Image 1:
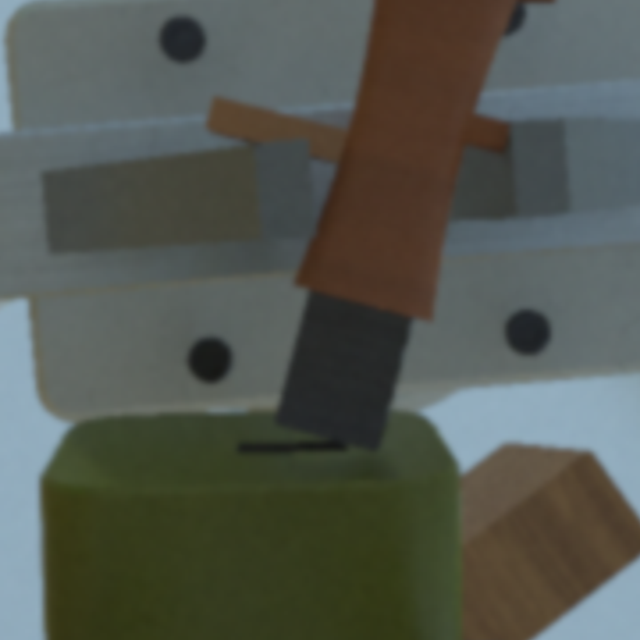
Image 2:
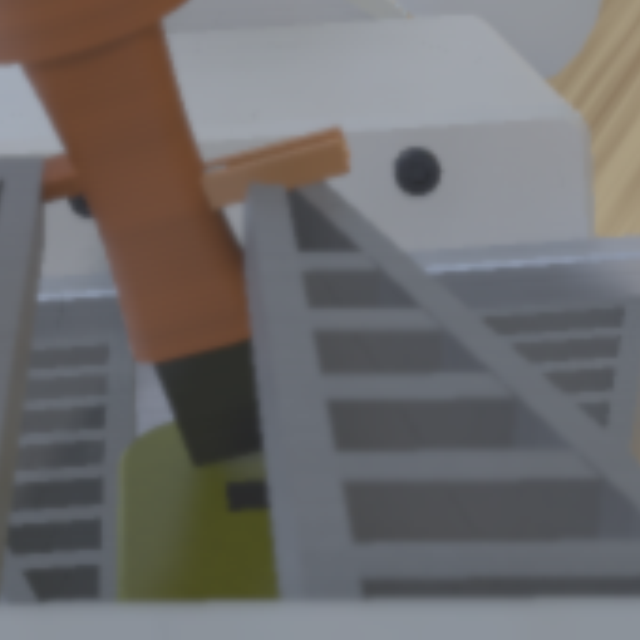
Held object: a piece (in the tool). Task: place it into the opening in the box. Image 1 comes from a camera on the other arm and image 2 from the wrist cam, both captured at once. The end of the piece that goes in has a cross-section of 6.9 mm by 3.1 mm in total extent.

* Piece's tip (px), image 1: (327, 437)
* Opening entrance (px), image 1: (292, 447)
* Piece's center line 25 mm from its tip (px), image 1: (425, 66)
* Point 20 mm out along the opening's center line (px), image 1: (286, 149)
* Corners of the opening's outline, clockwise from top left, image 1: (237, 443), (345, 440), (348, 450), (237, 453)
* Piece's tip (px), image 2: (245, 441)
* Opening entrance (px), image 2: (284, 492)
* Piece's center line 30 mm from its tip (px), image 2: (91, 42)
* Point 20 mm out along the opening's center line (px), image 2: (269, 190)
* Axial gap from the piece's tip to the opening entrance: 1.4 mm
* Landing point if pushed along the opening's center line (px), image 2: (246, 461)
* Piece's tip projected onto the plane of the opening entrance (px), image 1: (327, 459)

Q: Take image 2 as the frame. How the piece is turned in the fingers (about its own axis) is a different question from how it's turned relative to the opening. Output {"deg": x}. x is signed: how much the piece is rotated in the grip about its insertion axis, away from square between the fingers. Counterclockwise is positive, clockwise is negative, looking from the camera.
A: {"deg": -7}

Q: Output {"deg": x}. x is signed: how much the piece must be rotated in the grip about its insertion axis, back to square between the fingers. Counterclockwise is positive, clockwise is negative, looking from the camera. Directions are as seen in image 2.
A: {"deg": 7}

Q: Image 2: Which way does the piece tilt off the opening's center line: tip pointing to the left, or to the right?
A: Right

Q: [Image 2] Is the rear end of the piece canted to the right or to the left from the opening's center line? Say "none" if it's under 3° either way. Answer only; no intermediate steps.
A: Left

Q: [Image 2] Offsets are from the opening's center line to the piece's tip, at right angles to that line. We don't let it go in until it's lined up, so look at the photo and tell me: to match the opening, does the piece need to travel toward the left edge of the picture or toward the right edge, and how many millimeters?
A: Toward the right edge, 2.4 mm

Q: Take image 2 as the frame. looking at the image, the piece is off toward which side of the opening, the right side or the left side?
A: the left side

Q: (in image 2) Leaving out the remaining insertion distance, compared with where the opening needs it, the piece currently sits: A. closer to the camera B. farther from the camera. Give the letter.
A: B

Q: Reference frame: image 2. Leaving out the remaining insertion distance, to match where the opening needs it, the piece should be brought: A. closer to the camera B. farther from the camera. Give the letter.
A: A

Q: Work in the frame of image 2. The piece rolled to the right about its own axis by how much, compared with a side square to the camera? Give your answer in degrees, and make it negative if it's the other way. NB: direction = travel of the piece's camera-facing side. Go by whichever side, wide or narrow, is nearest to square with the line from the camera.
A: -17

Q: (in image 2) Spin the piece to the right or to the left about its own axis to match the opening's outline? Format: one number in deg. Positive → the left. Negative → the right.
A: -9

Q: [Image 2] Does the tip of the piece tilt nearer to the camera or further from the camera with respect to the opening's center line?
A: Further
